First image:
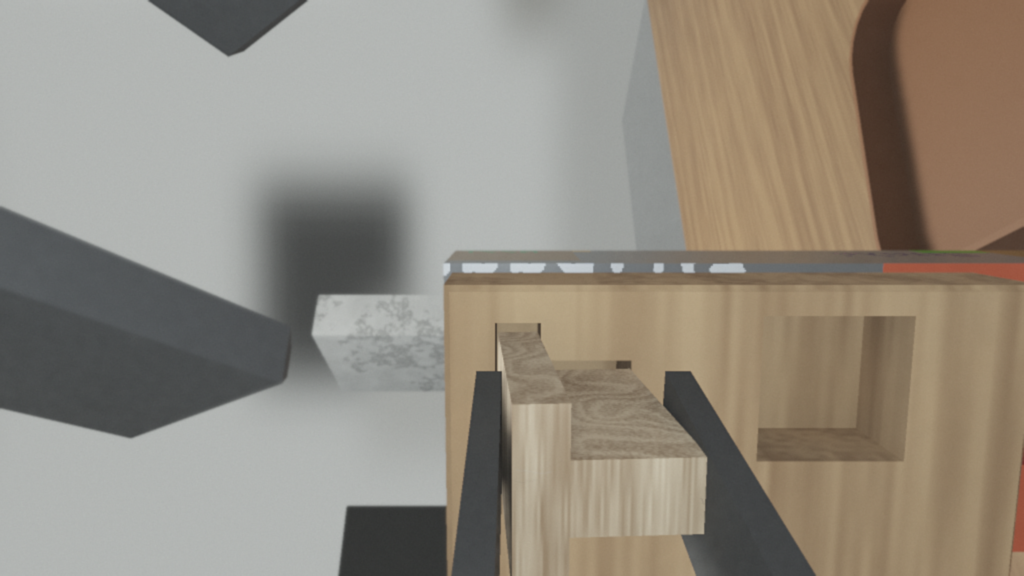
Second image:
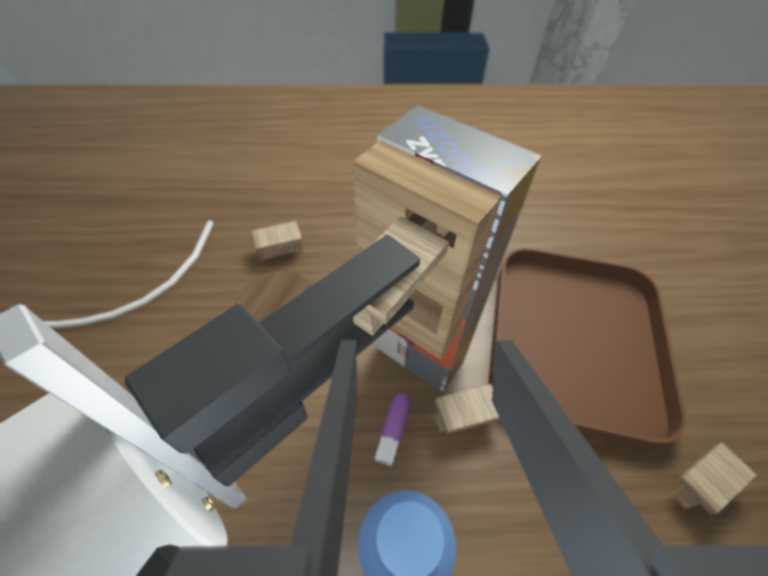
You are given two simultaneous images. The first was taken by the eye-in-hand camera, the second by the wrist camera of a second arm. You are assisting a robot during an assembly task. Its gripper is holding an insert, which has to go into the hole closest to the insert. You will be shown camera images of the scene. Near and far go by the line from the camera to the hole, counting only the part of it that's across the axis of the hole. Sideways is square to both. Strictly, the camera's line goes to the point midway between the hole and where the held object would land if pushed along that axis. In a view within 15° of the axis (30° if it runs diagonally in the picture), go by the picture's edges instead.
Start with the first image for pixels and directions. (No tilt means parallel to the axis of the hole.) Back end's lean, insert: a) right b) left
a
